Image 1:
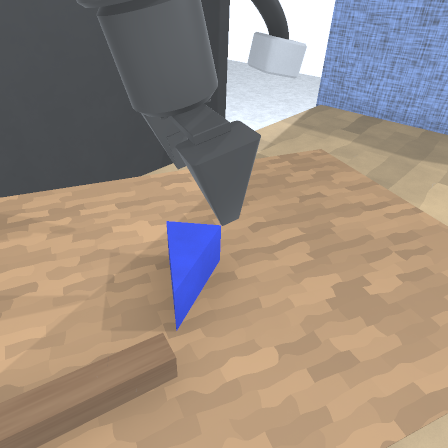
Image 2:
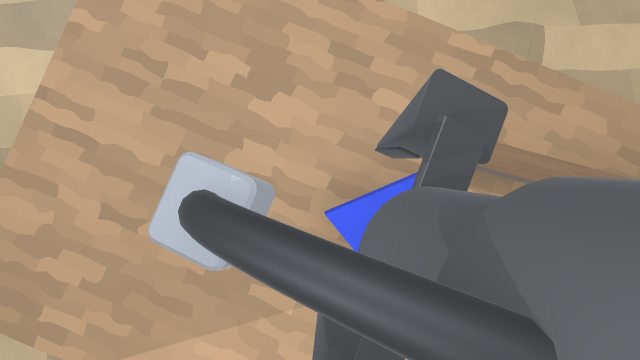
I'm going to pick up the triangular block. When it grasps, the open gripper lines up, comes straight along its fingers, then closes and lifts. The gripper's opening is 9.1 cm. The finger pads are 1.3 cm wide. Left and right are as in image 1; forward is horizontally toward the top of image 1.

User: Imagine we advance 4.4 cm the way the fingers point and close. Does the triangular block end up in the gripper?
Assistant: No
